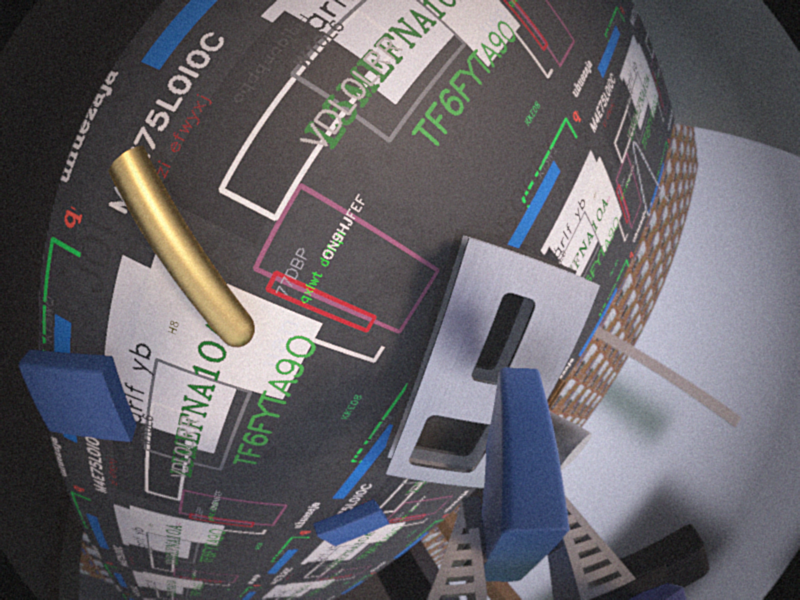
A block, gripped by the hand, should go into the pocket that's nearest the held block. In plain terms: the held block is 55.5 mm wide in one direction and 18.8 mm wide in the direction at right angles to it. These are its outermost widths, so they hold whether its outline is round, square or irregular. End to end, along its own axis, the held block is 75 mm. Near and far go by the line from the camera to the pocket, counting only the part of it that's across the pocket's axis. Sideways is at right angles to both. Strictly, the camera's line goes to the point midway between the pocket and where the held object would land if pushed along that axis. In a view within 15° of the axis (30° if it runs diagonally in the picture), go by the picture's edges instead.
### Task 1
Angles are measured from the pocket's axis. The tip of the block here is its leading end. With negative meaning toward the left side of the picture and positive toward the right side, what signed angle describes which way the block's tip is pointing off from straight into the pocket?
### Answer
+12°
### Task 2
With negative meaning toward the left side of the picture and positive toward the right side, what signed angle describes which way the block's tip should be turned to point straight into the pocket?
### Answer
-12°
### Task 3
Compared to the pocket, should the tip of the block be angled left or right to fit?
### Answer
Left.
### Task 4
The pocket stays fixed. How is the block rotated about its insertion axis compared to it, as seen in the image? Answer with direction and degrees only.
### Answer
counterclockwise 18 degrees
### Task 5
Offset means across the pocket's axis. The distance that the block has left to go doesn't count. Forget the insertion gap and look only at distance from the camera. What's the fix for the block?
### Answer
Move it toward the camera.
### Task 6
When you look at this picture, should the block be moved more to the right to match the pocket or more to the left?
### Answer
right
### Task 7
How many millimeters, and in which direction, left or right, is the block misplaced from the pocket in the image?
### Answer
14.1 mm, left
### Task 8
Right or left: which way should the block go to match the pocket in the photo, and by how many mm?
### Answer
Right, 14.1 mm
